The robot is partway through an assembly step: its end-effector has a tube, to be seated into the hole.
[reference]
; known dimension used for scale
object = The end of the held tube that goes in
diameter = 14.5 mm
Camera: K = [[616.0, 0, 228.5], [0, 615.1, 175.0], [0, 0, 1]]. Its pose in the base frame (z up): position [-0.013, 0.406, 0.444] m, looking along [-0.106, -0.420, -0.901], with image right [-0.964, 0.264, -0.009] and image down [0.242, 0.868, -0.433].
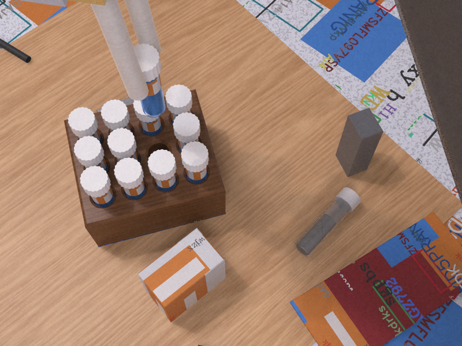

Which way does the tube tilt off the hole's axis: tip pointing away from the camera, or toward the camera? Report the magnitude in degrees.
0°
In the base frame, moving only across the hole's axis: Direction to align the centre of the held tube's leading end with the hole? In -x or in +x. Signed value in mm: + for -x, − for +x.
-4
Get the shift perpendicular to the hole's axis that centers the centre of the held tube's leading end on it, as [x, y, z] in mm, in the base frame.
[3.7, 3.2, -0.2]
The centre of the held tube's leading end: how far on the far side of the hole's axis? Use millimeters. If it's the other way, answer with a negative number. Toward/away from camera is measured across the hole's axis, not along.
3
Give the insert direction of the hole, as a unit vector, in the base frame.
[0.00, -0.07, -1.00]
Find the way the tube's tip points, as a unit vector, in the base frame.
[0.00, -0.07, -1.00]
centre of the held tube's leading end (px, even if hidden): (154, 108)
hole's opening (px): (158, 151)
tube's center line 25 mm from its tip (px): (149, 88)
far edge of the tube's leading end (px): (152, 99)
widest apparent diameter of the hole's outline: 22 px
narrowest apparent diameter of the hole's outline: 20 px
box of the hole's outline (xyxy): [147, 142, 169, 161]
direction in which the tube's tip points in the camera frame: [-0.01, 0.37, 0.93]
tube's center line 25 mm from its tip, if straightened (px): (149, 88)
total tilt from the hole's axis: 0°
